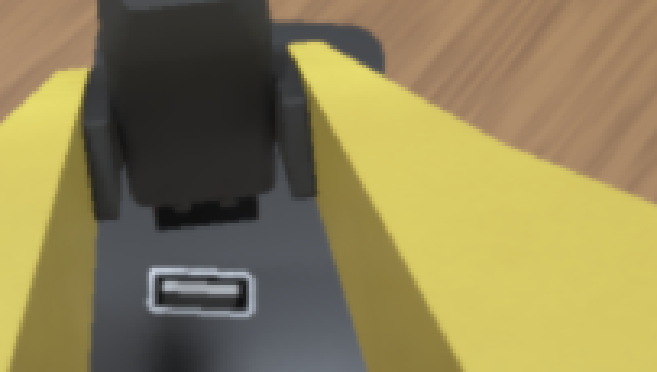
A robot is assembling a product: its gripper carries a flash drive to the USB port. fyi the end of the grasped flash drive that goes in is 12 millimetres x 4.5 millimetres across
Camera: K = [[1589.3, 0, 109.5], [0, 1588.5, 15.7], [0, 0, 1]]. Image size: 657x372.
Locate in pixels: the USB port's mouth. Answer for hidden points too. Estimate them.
x=201, y=292
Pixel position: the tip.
x=206, y=209
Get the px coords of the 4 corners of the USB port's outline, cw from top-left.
x=154, y=272, x=248, y=277, x=248, y=312, x=152, y=307
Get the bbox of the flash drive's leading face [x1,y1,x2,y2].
[153, 186, 259, 232]
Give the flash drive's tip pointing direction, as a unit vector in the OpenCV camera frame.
[0.10, 0.54, 0.84]
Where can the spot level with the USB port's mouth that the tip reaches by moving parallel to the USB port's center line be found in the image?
x=193, y=291
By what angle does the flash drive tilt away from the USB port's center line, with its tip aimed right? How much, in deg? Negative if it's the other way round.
7
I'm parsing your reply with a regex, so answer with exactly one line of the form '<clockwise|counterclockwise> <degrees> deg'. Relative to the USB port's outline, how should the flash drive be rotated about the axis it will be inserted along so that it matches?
clockwise 7 deg
